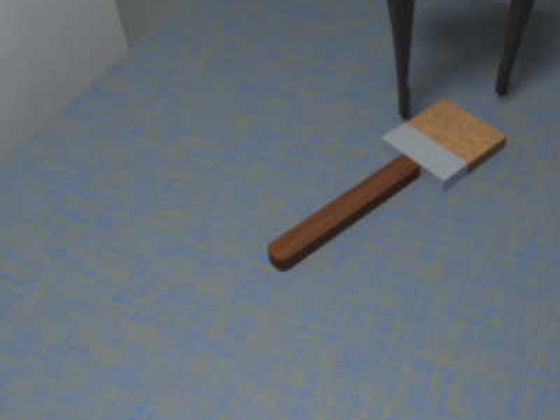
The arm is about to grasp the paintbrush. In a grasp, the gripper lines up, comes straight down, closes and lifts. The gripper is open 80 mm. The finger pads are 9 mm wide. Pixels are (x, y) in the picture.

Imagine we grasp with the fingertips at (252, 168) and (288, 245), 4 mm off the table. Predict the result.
A finger hits the paintbrush on the way in.
